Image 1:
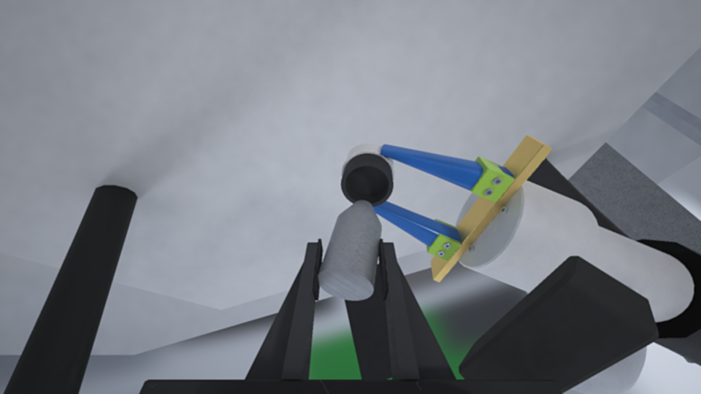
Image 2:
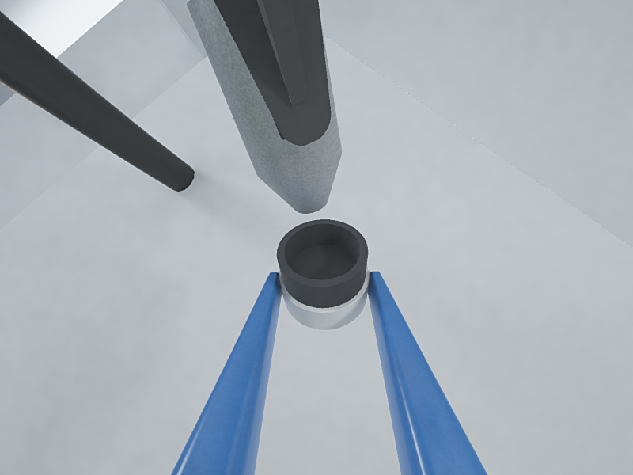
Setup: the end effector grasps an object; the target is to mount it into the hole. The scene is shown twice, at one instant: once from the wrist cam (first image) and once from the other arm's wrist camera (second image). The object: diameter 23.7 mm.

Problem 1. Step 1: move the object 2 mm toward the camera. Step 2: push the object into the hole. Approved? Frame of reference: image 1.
No. Tilt the object's tail end 5.6° right and 7.6° toward the camera, pivoting on its tip. Then make that move, and slide it straight in.

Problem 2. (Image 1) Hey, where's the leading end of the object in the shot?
[363, 207]

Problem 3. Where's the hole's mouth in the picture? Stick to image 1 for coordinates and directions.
[366, 185]

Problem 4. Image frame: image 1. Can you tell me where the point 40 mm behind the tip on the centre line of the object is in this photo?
[348, 269]

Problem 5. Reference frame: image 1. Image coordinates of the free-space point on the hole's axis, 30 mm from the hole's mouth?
[364, 215]

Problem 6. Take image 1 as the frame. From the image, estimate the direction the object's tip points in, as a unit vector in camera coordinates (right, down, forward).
[0.20, -0.64, 0.74]

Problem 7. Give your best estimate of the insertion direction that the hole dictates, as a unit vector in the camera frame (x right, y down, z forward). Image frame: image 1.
[0.10, -0.54, 0.83]

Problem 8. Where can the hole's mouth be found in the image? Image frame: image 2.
[321, 248]

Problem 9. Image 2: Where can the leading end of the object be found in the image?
[310, 203]

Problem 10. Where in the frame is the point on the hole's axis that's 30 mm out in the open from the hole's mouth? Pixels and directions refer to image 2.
[316, 173]

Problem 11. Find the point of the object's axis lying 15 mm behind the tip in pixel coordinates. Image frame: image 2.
[297, 156]

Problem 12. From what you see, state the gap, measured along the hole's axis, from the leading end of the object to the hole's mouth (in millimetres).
20 mm

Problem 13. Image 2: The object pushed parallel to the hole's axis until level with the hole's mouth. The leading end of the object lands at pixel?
[315, 248]

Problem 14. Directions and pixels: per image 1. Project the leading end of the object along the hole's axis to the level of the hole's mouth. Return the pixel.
[364, 188]

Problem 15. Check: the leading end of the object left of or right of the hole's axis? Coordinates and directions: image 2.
Left

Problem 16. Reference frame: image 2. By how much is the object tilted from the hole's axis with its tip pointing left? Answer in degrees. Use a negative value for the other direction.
-8.6
